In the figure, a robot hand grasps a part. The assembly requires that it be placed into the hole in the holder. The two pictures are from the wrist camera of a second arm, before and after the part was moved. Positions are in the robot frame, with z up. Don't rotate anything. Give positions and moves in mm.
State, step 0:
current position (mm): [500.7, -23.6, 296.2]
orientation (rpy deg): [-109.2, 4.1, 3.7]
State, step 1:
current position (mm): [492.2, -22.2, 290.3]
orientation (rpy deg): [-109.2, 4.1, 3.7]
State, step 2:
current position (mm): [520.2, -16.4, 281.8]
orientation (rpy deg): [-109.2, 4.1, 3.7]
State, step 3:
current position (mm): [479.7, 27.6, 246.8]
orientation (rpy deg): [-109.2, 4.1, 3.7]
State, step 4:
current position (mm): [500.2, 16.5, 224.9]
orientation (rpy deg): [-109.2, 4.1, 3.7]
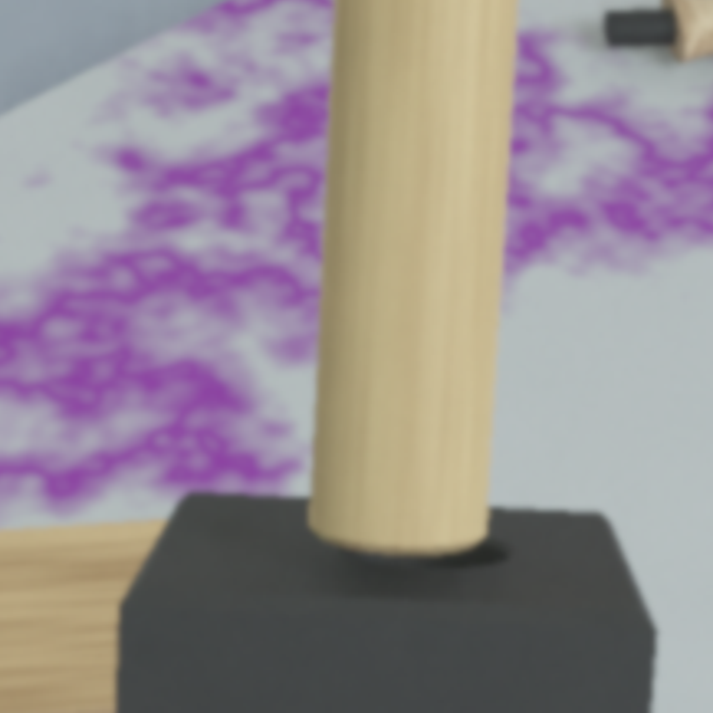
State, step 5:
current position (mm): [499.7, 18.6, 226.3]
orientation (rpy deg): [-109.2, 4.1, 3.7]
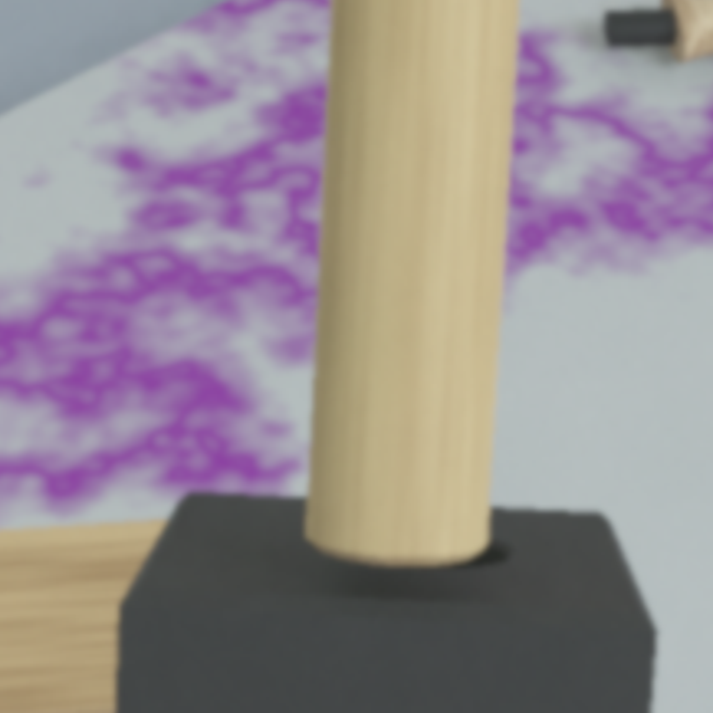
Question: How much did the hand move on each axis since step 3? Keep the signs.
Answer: [20.0, -9.0, -20.5]
